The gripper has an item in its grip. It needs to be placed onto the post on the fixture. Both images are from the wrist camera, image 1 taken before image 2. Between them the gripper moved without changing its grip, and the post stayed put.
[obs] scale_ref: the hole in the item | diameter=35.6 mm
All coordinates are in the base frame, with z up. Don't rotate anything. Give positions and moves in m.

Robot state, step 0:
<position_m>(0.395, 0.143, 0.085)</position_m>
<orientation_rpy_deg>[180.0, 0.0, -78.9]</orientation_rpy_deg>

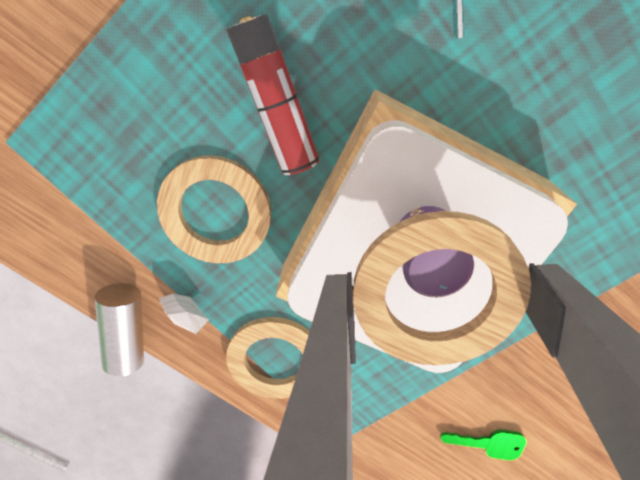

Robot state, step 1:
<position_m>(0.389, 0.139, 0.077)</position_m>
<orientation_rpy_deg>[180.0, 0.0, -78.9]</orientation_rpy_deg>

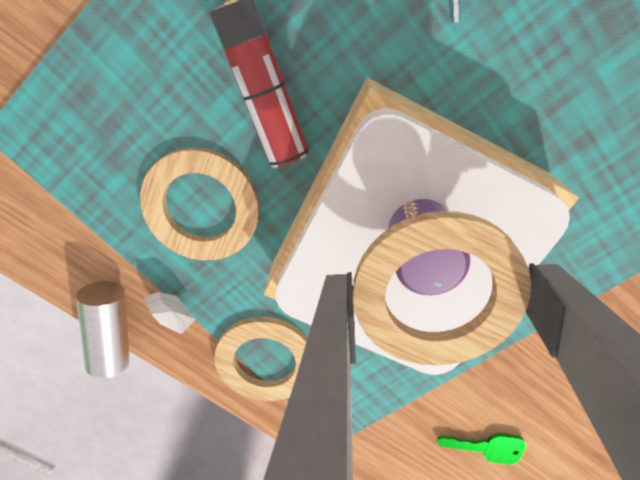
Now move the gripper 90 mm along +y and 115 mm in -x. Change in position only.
(-0.115, 0.090, 0.000)
